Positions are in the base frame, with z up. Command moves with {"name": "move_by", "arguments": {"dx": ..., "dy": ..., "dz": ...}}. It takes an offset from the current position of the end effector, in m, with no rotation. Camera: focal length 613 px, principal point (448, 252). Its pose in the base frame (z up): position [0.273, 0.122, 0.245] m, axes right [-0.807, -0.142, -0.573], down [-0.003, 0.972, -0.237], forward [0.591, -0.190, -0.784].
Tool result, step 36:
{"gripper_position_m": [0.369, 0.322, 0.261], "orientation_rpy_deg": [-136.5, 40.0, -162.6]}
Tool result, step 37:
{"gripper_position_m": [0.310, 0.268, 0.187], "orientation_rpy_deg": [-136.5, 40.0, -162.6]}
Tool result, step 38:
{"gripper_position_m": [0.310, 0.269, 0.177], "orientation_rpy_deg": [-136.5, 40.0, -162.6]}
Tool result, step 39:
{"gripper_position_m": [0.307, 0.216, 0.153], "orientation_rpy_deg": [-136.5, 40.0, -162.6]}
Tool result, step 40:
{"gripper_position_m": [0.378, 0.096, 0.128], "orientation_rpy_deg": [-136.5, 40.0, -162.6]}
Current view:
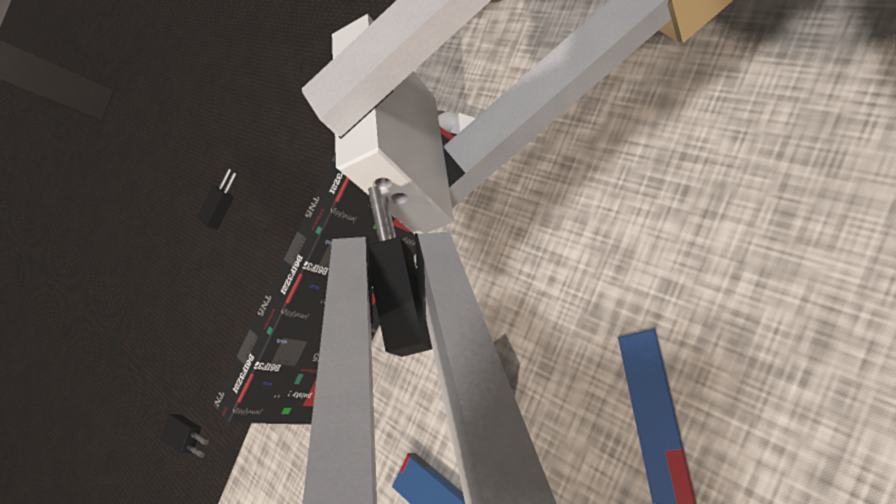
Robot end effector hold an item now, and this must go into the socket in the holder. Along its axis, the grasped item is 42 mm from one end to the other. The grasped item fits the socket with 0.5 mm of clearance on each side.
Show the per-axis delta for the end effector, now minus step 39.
[0.071, -0.120, -0.025]
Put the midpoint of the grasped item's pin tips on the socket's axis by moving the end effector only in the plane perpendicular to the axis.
{"name": "move_by", "arguments": {"dx": -0.002, "dy": 0.000, "dz": -0.004}}
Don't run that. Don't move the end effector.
{"name": "move_by", "arguments": {"dx": 0.000, "dy": 0.000, "dz": 0.000}}
